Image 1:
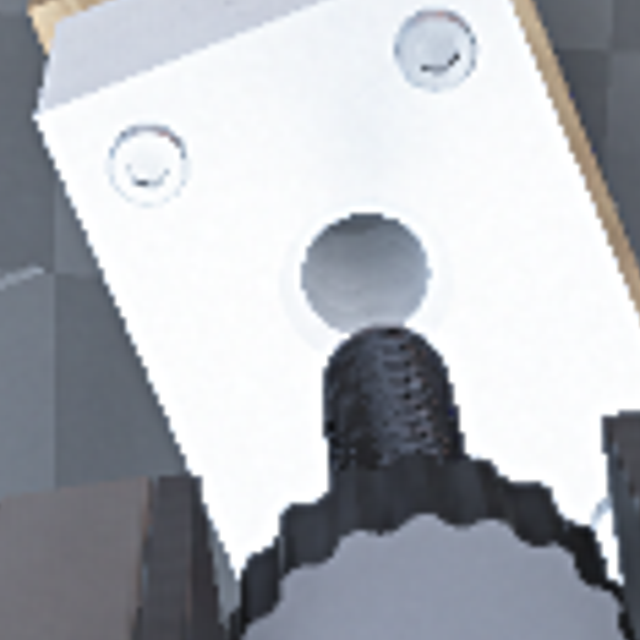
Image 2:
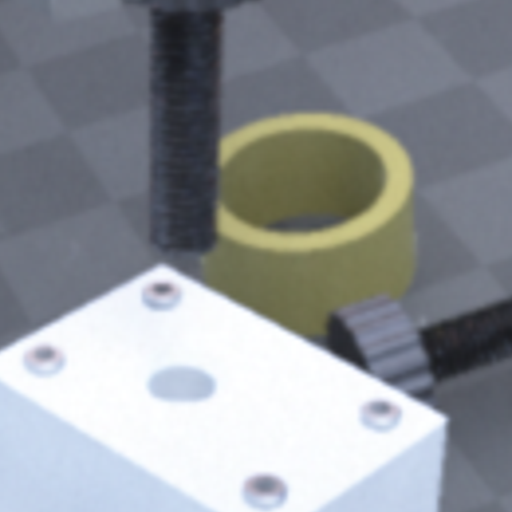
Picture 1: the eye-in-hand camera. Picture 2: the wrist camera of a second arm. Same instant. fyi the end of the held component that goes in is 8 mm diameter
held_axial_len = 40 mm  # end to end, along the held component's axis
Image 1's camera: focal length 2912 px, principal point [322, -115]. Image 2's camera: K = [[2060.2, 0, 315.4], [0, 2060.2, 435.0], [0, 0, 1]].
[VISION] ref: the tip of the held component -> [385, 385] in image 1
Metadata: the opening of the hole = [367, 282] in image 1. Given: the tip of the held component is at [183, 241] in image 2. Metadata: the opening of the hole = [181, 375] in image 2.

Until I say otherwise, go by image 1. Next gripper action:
It's lined up and straight, so guide it straight in.
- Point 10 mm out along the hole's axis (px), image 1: [375, 336]
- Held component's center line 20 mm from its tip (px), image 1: [408, 527]
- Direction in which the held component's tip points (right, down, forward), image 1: [-0.04, -0.20, 0.98]
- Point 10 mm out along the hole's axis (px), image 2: [182, 305]
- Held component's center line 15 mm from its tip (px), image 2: [185, 124]
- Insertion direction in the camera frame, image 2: [-0.05, 0.79, 0.60]
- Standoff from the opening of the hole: 18.5 mm
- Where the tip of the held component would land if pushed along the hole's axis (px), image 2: [182, 374]
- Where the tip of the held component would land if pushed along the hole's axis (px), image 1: [369, 280]
